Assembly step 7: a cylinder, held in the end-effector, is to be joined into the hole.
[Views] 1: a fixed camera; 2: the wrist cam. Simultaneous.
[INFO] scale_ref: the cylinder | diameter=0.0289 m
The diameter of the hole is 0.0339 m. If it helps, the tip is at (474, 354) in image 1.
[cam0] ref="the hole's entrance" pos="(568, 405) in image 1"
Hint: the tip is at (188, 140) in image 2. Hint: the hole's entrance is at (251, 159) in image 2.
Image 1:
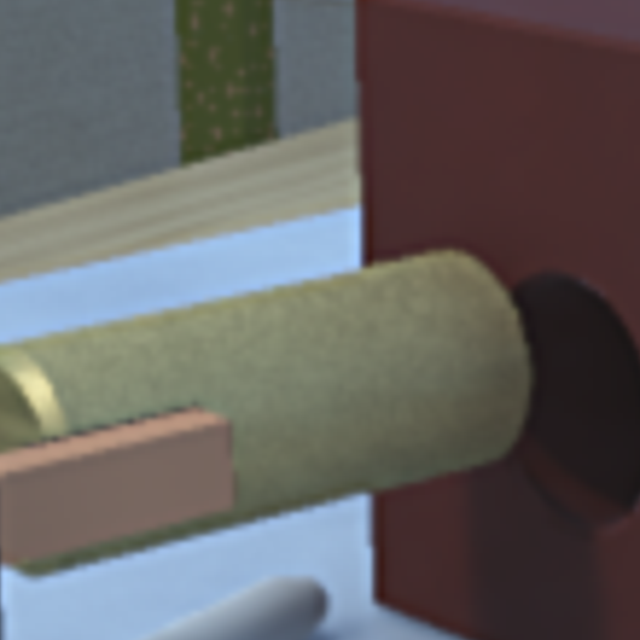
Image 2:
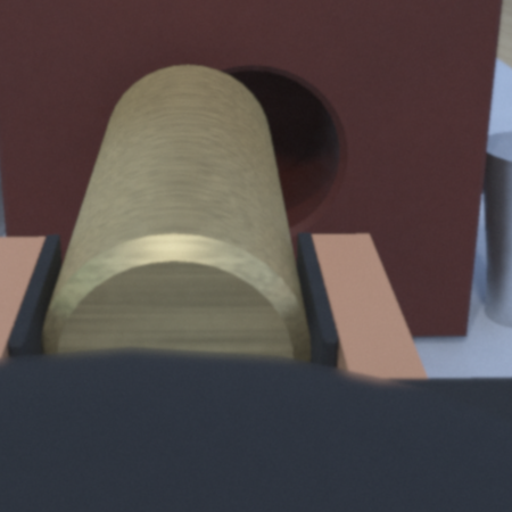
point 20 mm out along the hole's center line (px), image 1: (448, 435)
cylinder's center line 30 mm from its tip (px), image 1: (288, 397)
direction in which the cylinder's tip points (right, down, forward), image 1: [0.74, -0.11, 0.66]
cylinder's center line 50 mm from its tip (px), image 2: (181, 270)
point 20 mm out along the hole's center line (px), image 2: (257, 200)
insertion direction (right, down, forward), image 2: [-0.03, -0.34, 0.94]
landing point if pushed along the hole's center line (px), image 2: (189, 128)
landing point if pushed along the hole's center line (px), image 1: (513, 345)
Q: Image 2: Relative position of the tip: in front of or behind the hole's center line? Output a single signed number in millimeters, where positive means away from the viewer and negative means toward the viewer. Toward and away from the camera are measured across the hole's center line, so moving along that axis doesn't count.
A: -6.8
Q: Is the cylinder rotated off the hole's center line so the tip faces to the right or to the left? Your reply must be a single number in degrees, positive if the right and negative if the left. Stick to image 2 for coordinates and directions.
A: 0
